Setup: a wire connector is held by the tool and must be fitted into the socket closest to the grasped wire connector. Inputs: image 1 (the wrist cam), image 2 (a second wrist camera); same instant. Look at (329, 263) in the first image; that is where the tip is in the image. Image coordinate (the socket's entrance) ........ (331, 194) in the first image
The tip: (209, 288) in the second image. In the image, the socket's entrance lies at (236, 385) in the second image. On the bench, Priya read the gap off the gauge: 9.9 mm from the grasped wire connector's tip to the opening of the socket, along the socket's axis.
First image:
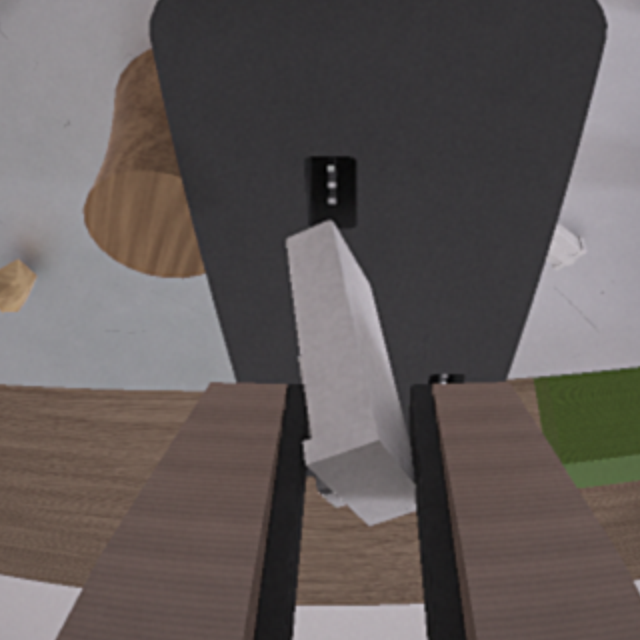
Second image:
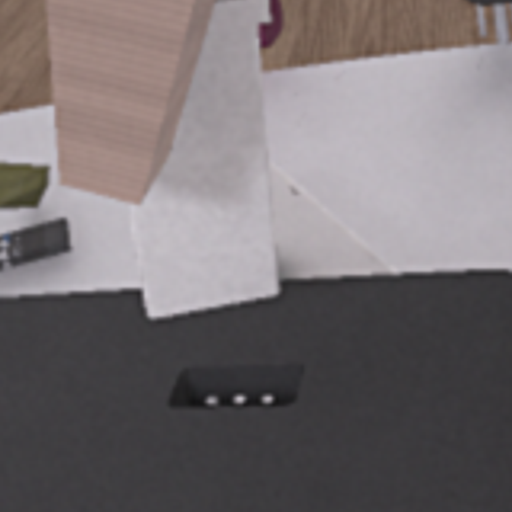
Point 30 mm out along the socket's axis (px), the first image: (321, 444)
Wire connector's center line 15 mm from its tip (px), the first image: (351, 376)
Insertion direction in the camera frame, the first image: [0.00, -0.70, 0.71]
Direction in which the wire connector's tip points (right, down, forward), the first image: [-0.16, -0.58, 0.80]
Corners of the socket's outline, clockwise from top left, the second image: (181, 367), (306, 363), (294, 405), (164, 408)
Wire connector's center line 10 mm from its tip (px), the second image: (196, 187)
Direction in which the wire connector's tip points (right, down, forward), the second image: [0.13, 0.70, 0.70]
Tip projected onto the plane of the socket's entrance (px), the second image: (234, 386)
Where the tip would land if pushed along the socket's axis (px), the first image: (332, 195)

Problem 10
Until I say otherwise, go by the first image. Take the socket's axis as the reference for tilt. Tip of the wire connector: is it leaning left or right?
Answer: Left.

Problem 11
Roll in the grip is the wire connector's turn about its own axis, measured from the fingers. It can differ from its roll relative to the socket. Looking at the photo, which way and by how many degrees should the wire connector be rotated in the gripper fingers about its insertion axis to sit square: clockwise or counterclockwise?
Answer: clockwise, 22°

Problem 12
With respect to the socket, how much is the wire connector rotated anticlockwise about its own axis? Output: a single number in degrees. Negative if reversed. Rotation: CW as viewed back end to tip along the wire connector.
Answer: 22

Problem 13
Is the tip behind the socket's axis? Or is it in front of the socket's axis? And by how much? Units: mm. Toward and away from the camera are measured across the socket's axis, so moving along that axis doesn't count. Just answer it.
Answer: 0.1 mm behind

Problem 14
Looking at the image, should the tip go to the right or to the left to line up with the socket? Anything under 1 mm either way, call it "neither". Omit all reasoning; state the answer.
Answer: neither

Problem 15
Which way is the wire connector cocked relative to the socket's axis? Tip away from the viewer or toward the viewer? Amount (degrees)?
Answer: 9 deg away

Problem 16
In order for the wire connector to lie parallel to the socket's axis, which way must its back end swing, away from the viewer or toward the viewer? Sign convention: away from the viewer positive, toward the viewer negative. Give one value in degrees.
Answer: 9
